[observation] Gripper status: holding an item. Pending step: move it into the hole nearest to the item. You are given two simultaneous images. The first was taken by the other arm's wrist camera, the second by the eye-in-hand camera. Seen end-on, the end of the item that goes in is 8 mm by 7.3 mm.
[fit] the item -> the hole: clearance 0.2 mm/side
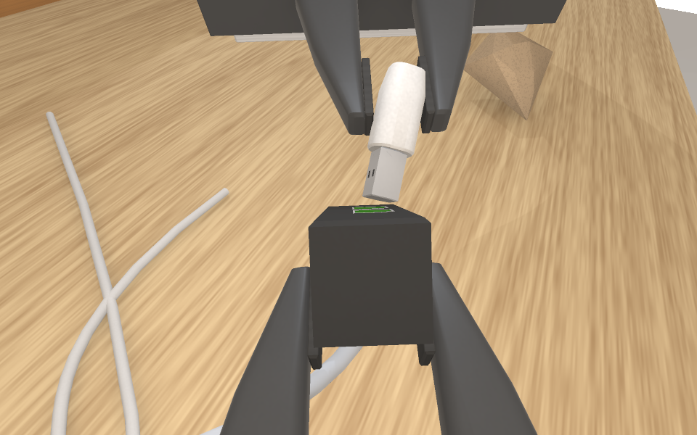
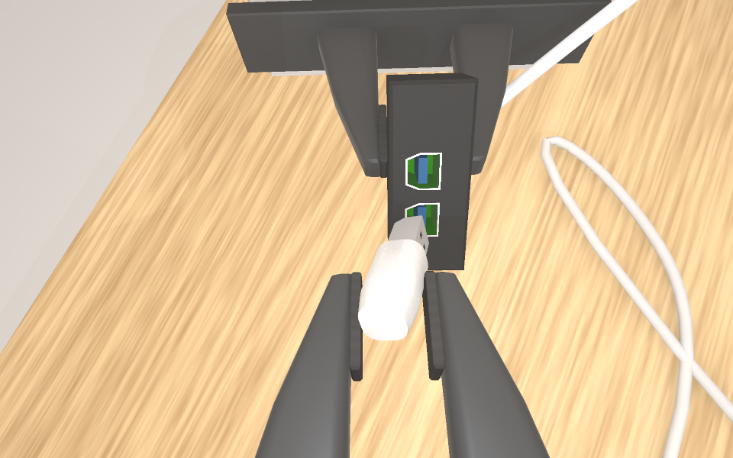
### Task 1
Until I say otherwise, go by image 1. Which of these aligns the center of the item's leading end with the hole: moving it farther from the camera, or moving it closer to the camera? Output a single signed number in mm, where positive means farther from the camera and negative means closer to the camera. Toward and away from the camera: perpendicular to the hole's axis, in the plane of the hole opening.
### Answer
-2.1
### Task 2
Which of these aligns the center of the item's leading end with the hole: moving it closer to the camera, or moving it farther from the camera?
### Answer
closer
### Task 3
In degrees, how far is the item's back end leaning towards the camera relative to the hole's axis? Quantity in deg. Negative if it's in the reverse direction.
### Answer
-8.7
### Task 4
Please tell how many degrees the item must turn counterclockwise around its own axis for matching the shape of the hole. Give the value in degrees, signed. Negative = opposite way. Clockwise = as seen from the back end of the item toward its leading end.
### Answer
-13.6
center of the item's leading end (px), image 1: (380, 199)
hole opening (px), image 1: (369, 207)
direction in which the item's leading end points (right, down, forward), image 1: [-0.20, 0.98, -0.05]
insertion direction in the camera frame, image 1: [0.04, 1.00, 0.08]
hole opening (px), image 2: (422, 220)
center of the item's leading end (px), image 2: (411, 230)
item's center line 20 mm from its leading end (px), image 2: (396, 279)
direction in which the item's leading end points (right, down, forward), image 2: [0.25, -0.51, 0.82]
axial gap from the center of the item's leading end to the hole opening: 1.9 mm
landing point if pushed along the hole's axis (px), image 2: (410, 227)
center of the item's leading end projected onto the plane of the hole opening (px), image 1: (380, 207)
